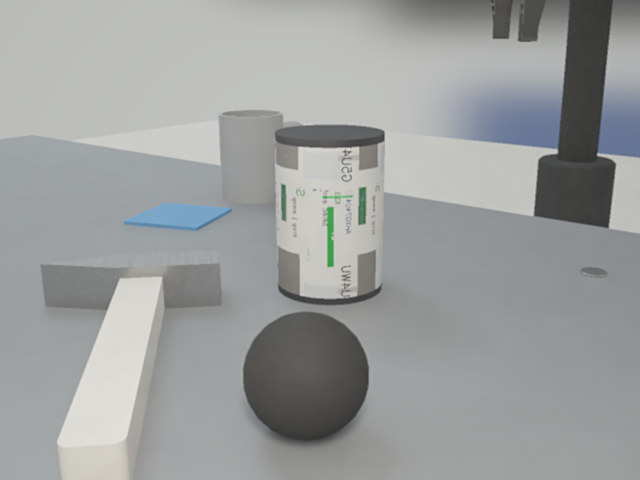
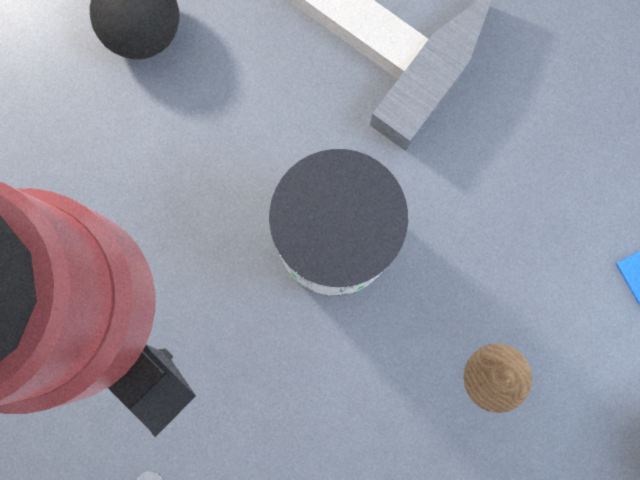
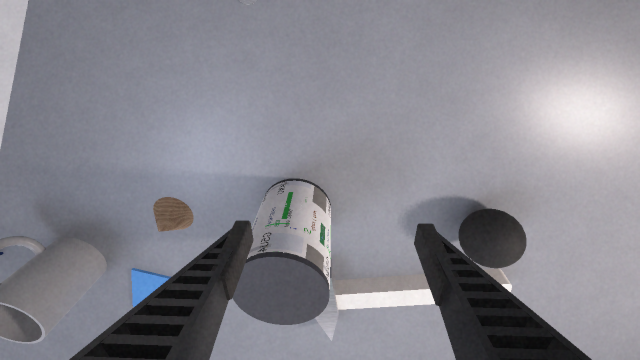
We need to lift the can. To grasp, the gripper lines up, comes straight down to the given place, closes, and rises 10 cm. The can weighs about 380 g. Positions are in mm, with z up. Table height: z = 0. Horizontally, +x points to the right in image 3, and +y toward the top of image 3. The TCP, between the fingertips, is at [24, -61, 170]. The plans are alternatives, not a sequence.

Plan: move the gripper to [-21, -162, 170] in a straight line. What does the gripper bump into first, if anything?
Nothing

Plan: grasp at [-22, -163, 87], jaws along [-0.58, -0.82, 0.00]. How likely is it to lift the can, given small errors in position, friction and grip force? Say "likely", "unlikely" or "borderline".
unlikely

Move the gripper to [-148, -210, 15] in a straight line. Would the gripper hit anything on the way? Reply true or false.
true
